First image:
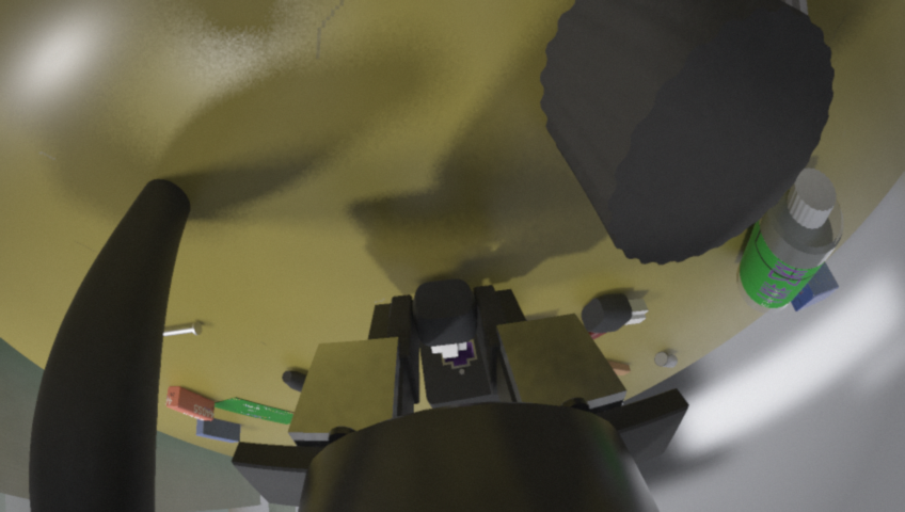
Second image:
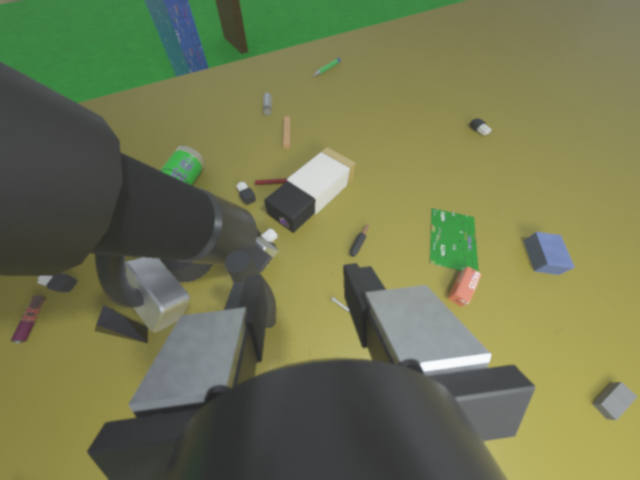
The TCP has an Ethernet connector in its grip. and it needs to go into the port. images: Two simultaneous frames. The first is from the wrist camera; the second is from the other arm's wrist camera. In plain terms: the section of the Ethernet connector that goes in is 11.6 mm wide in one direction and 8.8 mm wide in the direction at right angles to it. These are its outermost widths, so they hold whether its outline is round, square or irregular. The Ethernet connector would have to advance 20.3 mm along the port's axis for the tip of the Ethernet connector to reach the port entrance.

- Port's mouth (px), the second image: (284, 222)
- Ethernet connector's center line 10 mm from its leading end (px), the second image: (267, 238)
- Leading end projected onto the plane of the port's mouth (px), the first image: (452, 361)
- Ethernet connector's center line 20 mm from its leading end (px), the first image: (445, 318)
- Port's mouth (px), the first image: (458, 352)
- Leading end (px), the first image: (448, 342)

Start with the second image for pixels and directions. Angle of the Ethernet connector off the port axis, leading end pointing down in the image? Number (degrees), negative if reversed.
1
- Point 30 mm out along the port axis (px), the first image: (453, 321)
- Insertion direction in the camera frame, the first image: [0.06, 0.59, 0.80]
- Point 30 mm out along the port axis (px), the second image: (266, 238)
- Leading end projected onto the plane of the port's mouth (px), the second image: (285, 222)
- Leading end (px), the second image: (273, 232)

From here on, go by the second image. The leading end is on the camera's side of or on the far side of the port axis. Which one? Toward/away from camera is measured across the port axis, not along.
Camera's side

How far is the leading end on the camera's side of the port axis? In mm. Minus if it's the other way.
5

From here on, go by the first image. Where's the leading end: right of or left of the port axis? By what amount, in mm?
3 mm left

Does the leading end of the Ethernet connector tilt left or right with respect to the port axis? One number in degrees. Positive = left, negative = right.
2

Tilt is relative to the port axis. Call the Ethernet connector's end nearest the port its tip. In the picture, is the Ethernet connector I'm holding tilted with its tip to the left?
Yes
